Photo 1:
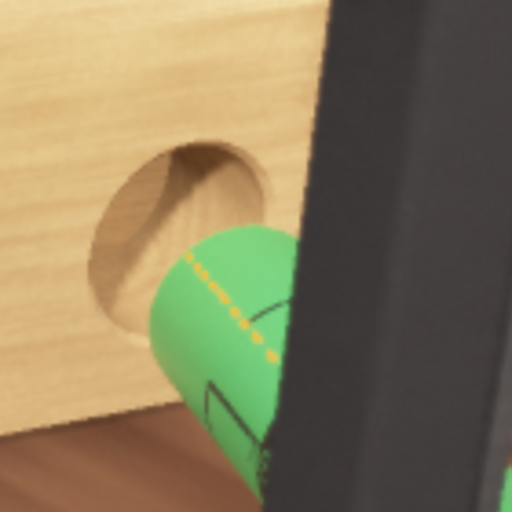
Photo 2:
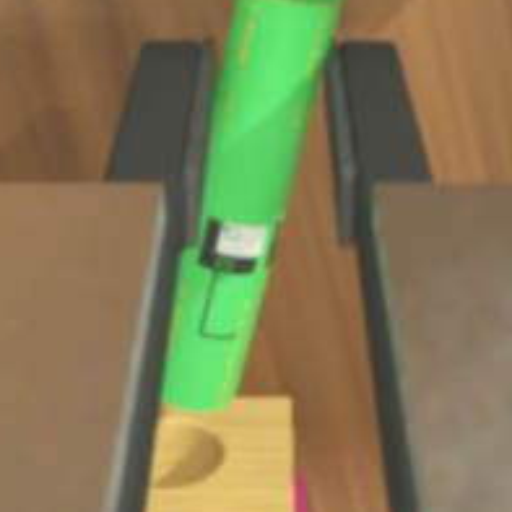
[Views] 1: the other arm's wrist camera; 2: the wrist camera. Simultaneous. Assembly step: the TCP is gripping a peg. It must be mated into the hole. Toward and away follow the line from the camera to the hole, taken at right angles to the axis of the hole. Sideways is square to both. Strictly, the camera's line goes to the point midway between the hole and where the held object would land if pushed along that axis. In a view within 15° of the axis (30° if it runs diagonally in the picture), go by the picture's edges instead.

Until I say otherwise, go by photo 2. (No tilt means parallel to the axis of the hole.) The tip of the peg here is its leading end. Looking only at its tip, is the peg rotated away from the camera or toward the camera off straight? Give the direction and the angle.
Away from the camera, 2°
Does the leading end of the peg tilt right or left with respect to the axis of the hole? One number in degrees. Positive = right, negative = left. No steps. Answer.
-13
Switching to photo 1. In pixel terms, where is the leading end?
(238, 314)
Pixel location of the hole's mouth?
(183, 245)
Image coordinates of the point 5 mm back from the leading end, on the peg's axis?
(261, 341)
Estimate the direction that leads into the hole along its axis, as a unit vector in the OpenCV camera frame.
[-0.44, -0.49, 0.76]
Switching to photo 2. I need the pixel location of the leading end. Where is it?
(190, 381)
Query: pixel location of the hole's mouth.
(171, 451)
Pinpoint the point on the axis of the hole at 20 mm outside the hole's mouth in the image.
(169, 340)
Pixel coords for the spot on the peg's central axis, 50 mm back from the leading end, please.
(265, 91)
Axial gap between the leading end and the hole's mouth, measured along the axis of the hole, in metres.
0.0128 m
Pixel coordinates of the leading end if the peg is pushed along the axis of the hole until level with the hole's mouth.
(191, 451)
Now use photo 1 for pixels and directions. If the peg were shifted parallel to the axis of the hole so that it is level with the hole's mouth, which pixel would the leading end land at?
(149, 249)
